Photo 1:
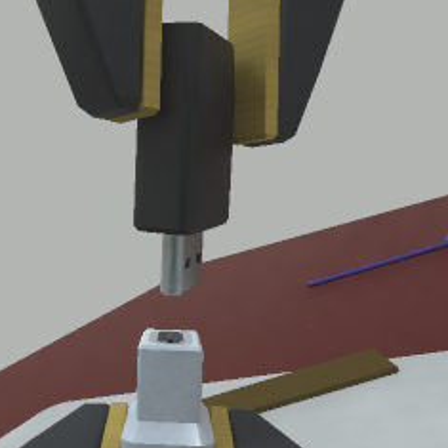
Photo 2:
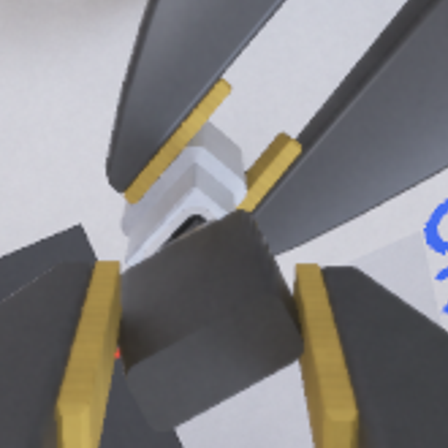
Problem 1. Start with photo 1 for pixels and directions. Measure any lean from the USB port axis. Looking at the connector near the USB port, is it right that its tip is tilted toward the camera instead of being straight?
No

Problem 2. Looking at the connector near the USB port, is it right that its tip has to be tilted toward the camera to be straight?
Yes

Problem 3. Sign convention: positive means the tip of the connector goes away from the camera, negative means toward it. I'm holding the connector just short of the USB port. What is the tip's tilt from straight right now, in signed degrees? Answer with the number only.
9

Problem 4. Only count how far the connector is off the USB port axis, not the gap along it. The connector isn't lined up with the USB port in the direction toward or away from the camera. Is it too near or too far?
Too near

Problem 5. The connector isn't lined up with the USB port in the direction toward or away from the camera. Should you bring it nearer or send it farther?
Farther

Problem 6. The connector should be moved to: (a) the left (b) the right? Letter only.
a

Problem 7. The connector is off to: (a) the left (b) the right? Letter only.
b
